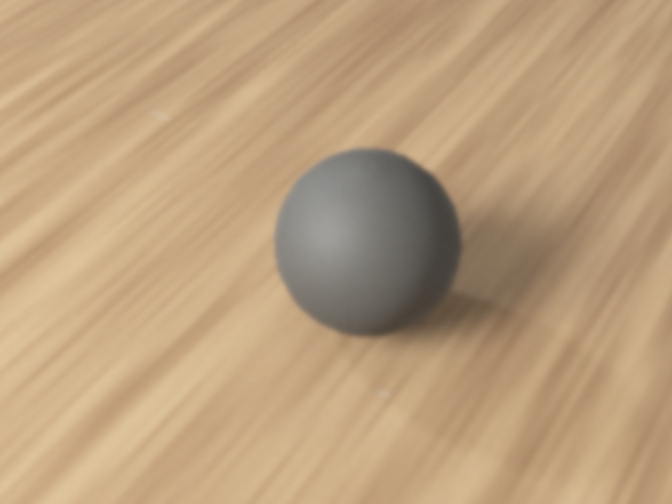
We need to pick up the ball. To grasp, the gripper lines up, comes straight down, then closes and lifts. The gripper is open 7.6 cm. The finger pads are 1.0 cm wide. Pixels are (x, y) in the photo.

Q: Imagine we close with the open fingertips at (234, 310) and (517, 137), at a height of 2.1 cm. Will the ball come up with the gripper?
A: Yes
